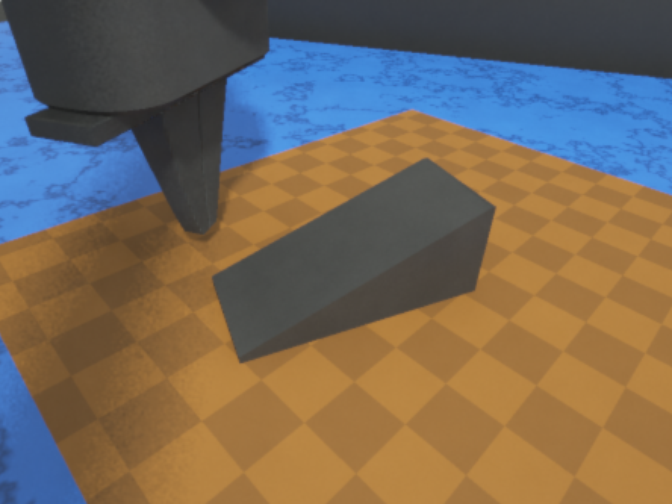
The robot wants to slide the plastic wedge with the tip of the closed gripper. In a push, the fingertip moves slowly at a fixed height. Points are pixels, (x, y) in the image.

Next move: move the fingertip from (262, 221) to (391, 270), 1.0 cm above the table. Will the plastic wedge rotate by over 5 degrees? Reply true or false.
true
